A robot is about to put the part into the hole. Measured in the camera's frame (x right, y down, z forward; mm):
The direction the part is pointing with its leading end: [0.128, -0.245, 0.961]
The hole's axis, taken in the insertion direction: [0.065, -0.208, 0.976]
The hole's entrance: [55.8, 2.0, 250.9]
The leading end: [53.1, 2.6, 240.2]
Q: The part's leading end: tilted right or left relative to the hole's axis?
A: right

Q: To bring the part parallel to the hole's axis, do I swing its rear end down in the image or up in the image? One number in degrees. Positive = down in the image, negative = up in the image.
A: -2

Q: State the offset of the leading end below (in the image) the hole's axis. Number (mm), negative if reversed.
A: -1.6

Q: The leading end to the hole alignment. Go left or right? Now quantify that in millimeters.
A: right, 2.0 mm
